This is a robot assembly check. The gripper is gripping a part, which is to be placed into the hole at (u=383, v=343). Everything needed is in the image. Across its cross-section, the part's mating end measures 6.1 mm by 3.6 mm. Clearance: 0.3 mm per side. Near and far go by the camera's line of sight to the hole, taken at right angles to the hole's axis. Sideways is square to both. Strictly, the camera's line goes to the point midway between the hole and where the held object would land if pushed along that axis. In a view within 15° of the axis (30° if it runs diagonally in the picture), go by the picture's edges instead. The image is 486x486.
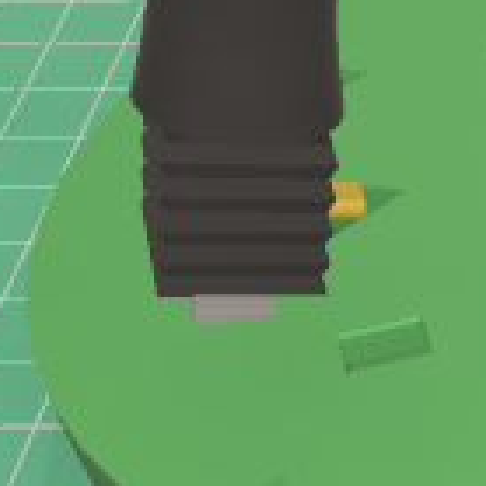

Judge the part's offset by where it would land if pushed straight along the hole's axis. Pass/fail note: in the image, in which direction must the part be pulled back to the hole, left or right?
Right

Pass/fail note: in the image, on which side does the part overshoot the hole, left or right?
Left

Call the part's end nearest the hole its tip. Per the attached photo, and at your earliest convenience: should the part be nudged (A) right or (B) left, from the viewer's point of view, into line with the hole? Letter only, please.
A

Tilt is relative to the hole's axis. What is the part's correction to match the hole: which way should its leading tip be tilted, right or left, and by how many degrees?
Right, 17 degrees
